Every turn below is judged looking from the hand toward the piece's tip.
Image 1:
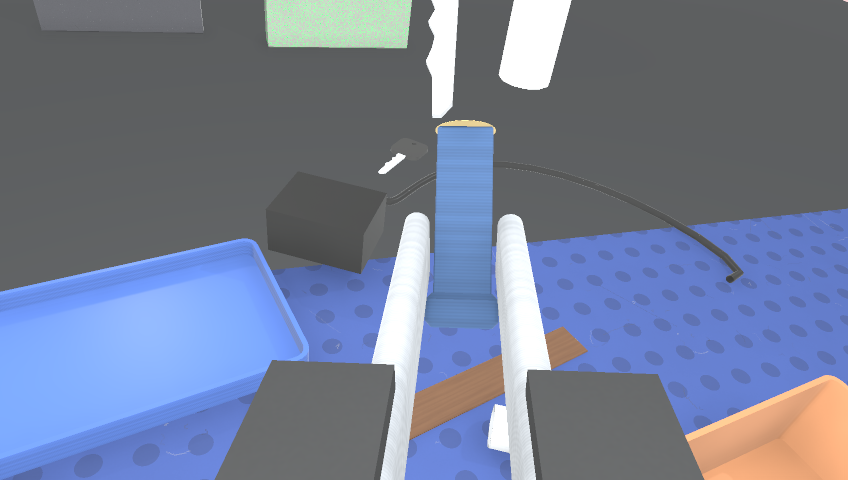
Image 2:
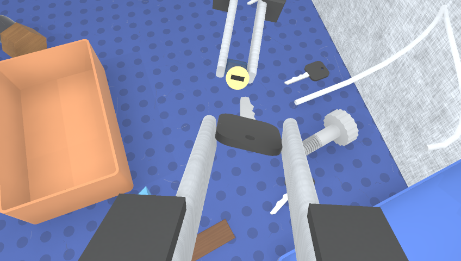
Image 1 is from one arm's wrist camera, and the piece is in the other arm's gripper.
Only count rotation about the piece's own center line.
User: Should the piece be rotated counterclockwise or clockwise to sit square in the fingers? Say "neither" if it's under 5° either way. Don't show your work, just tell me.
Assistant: counterclockwise
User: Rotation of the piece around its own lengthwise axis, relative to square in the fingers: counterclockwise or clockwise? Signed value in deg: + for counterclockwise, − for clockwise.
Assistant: -13
